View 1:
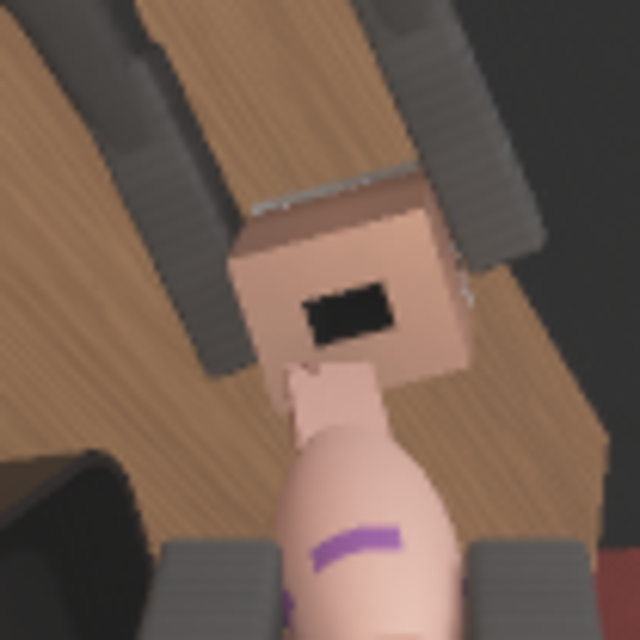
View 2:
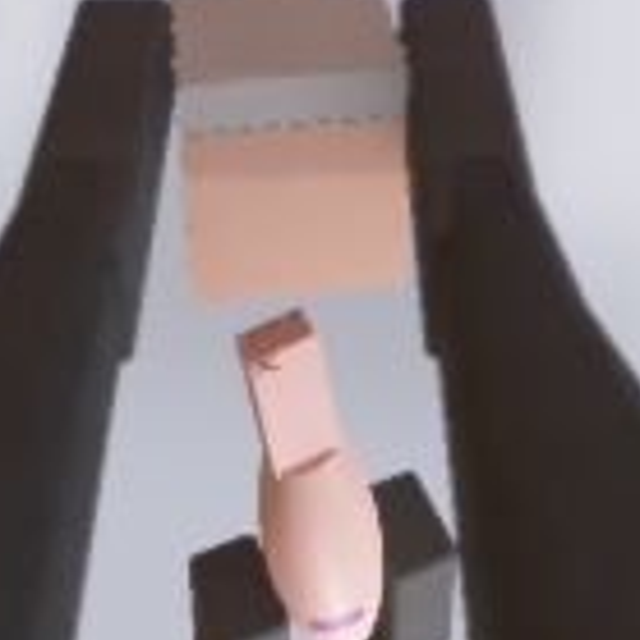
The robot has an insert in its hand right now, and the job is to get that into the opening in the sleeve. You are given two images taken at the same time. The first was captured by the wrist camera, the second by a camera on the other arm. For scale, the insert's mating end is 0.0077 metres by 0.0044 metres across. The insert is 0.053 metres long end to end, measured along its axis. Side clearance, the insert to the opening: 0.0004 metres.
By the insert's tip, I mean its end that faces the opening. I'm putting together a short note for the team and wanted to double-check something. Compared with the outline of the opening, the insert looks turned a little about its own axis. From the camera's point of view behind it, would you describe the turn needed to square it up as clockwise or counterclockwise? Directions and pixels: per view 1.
Counterclockwise

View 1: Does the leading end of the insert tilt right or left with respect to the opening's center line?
Left

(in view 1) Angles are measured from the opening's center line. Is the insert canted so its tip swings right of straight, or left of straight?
Left

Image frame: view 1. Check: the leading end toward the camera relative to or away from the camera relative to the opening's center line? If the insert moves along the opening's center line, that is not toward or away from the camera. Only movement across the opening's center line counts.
Away

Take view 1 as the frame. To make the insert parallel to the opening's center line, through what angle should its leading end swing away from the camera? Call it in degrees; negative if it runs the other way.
1
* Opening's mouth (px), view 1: (349, 314)
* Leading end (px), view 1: (329, 384)
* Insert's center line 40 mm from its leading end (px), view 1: (372, 589)
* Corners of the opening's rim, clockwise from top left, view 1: (301, 301), (382, 280), (396, 327), (315, 348)
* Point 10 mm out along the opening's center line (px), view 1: (341, 345)
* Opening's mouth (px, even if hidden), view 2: (288, 233)
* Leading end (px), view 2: (275, 334)
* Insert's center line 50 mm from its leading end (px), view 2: (337, 609)
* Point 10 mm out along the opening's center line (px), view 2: (290, 310)
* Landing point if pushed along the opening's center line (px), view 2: (272, 222)
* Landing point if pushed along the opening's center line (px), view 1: (340, 335)

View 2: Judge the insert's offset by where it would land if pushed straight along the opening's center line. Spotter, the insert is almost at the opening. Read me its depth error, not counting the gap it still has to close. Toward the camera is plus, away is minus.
-1.8 mm

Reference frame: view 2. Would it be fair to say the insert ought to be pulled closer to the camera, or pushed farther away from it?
pulled
